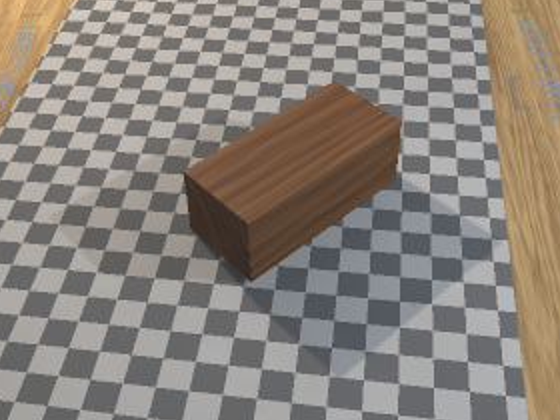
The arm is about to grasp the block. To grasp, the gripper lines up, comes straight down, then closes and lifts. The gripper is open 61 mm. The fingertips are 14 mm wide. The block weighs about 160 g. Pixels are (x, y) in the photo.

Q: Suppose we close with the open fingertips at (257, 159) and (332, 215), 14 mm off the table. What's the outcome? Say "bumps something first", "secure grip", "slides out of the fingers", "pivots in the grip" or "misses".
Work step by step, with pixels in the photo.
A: Way in: clear.
The fingers overlap it by 31 mm from their tips.
Width at the pads: 51 mm
Once gripped, the pads press on it head-on.
Weight: about 160 g
Center of mass: (295, 175), 1 mm horizontally from the middle of where it's gripped
The pads can hold that.
Answer: secure grip
